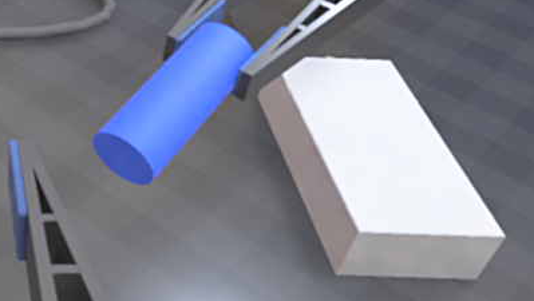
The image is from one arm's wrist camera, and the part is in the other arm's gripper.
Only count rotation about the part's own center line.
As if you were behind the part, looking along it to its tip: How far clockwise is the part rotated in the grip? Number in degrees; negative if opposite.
-16.3

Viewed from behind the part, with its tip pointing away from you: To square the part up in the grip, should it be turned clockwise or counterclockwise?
Clockwise
